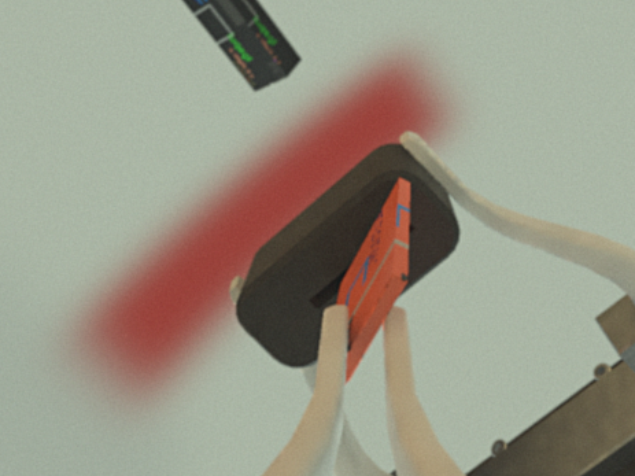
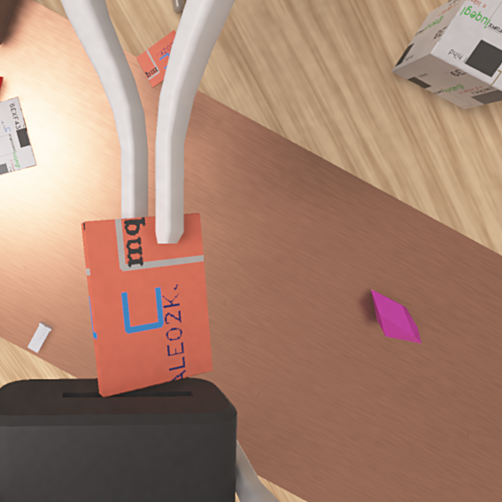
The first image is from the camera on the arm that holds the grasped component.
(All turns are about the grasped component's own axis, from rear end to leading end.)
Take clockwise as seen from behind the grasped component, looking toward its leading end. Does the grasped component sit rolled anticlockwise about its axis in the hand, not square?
No
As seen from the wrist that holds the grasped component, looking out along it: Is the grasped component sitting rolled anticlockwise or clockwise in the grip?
Clockwise
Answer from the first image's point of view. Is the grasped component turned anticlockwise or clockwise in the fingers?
Clockwise
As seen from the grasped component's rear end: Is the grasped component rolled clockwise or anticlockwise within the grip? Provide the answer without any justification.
Clockwise
